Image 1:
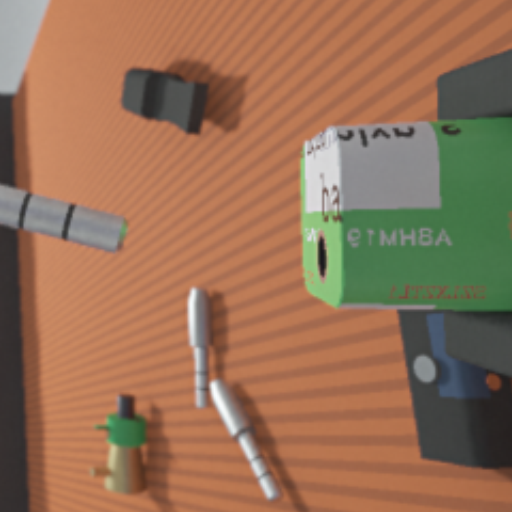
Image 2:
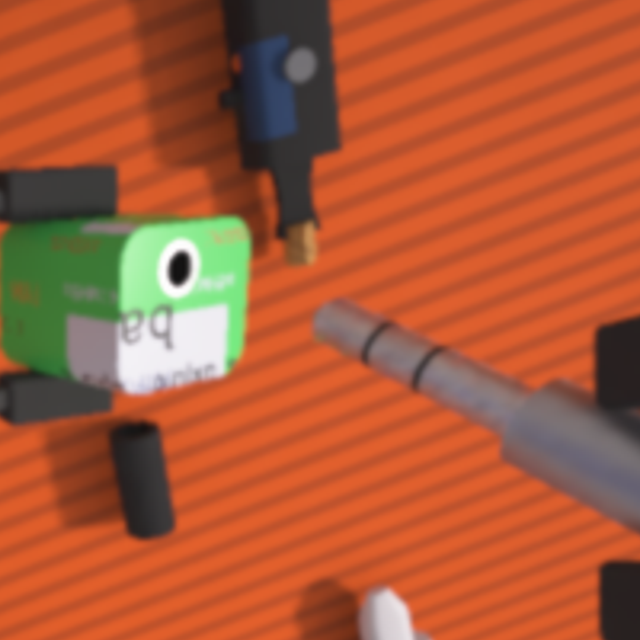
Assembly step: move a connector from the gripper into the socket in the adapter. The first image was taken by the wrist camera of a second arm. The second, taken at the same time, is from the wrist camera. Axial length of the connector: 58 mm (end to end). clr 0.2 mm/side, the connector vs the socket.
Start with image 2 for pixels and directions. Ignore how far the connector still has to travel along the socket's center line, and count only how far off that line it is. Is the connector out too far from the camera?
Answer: No
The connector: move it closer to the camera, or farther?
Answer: Farther
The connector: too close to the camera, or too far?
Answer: Too close
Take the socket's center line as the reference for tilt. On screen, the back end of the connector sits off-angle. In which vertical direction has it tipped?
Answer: Down
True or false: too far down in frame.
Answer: True
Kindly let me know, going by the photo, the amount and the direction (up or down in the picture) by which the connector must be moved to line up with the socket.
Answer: Up, 5 mm
